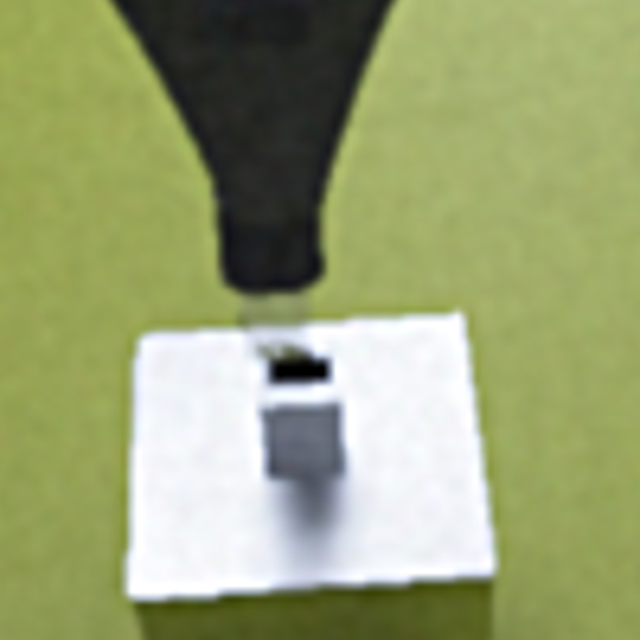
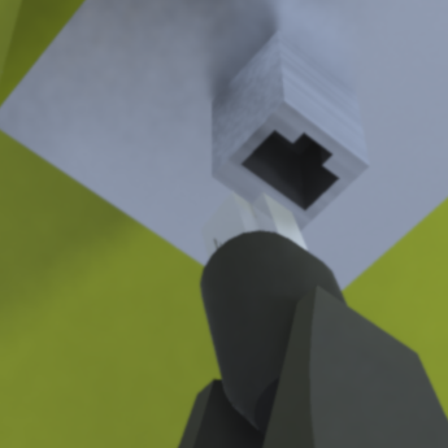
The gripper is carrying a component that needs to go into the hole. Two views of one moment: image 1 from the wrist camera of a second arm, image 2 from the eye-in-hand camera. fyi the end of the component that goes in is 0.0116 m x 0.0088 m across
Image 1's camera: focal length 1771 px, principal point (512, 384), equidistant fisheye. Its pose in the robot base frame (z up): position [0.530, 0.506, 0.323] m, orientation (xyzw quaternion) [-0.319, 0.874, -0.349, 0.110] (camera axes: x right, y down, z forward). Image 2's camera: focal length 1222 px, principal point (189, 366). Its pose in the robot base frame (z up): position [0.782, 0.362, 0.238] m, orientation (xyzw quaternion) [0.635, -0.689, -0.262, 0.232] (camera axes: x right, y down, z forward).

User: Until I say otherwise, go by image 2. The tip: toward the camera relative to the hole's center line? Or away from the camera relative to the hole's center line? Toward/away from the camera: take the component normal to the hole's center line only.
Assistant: Away

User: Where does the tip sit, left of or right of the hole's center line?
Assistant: Left

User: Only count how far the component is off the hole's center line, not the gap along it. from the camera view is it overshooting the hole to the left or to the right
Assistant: to the left

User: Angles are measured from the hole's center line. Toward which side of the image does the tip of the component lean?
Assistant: Left

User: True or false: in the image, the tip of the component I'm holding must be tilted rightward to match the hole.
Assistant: True

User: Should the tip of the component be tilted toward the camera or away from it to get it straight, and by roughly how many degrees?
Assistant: Toward the camera, 7.3°

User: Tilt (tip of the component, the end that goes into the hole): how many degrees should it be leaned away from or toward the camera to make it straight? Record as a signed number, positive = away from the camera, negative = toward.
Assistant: -7.3°
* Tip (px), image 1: (277, 348)
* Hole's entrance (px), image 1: (298, 372)
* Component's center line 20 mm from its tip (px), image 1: (271, 249)
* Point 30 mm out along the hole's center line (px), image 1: (288, 248)
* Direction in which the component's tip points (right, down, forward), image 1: [-0.02, 0.81, 0.59]
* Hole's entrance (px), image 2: (290, 171)
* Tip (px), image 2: (250, 232)
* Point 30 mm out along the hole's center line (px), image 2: (302, 306)
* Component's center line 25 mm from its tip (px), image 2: (283, 330)
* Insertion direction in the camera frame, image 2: [0.01, -0.66, 0.75]
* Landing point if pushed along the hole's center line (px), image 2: (248, 184)
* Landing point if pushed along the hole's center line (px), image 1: (282, 394)

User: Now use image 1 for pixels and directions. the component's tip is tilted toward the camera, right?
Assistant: yes

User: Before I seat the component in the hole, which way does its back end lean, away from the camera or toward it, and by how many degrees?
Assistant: Away from the camera, by 10.7 degrees.
